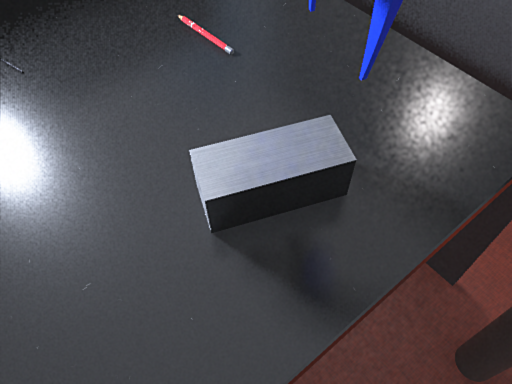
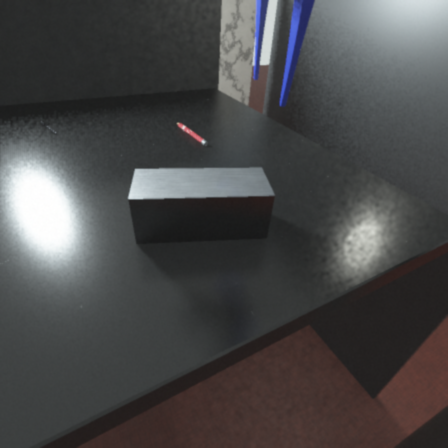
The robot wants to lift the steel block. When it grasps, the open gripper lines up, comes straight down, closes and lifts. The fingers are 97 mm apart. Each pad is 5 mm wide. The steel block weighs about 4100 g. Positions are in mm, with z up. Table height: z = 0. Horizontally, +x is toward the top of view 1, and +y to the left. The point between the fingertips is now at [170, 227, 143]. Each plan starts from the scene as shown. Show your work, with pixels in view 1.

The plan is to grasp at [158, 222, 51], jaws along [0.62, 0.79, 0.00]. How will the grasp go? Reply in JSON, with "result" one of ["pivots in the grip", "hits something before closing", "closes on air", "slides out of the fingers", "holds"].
Open fingertips: [291, 106] and [372, 149]
Their height above the table: 51 mm
Way in: clear.
The fingers overlap it by 8 mm from their tips.
They meet a corner or a slope.
That's too steep for friction to hold.
Answer: {"result": "slides out of the fingers"}

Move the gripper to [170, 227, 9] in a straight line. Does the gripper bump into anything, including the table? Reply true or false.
Path of the gripper's tip: [335, 42] to [319, 145]
Height above the table: 143 mm to 9 mm
After 85 mm, a finger hits the steel block at [345, 149].
Answer: true

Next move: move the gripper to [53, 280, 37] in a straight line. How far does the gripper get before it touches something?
Path of the gripper's tip: [335, 42] to [274, 223]
Height above the table: 143 mm to 37 mm
After 133 mm, a finger hits the steel block at [268, 146].
Answer: About 133 mm

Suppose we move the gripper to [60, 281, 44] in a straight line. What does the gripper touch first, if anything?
Path of the gripper's tip: [335, 42] to [274, 212]
Height above the table: 143 mm to 44 mm
After 135 mm, a finger hits the steel block at [265, 147].
Answer: The steel block
